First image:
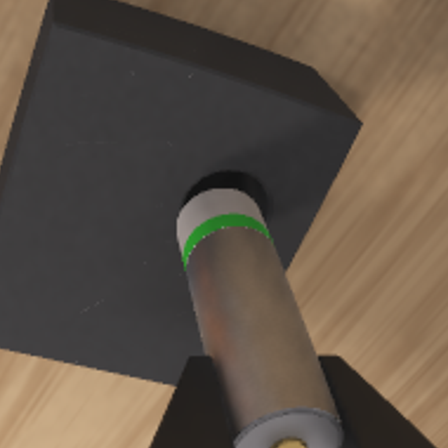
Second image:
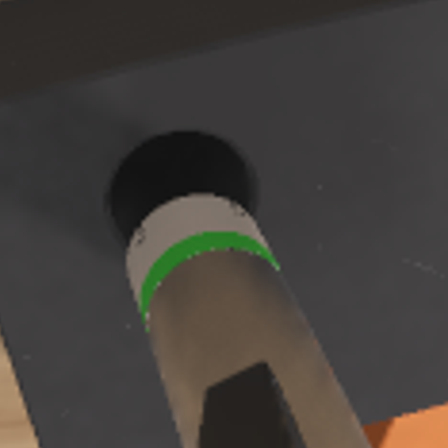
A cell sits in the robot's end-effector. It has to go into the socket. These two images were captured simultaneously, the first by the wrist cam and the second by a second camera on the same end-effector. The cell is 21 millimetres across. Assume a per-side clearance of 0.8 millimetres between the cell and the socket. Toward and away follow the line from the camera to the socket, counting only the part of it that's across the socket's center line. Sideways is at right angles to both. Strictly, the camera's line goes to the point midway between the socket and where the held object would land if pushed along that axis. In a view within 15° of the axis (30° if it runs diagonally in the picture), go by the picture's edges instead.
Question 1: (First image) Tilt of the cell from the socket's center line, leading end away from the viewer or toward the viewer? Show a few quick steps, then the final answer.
If it were straight, the cell would be seen about 33° from end-on
It's seen about 35° from end-on
Its tail end leans 35 - 33 = 2° away from the viewer, so its leading end points toward the viewer
So: toward

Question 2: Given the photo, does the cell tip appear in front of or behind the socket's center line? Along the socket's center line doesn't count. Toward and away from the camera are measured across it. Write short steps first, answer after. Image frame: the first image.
The first image: leading end at (218, 224), socket at (226, 211)
The second image: leading end at (194, 256), socket at (182, 199)
Let g be the gap along the axis, d the offset away from the first image's camera, and s the offset to the right in the first image
s ≈ -3.0 mm
In the first image it looks 2.2 mm out along the axis: 0.53 g + 0.85 d + 0.01 s = 2.2
In the second image it looks 8.6 mm out along the axis: 0.5 g - 0.49 d - 0.71 s = 8.6
Solving: g = 9.6 mm, d = -3.4 mm
So: in front

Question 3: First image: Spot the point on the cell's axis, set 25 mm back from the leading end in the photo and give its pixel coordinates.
(239, 288)

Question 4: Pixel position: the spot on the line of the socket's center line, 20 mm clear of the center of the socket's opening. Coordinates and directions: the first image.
(242, 254)

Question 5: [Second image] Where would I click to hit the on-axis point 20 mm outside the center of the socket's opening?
(205, 266)

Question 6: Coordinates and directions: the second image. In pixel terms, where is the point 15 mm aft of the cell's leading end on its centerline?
(216, 308)

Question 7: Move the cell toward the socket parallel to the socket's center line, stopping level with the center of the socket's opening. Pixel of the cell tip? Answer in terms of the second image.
(183, 224)

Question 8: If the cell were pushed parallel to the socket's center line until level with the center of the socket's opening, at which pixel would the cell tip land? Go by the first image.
(211, 205)

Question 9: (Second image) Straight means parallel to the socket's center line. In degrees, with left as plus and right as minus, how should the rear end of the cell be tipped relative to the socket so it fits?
+3°
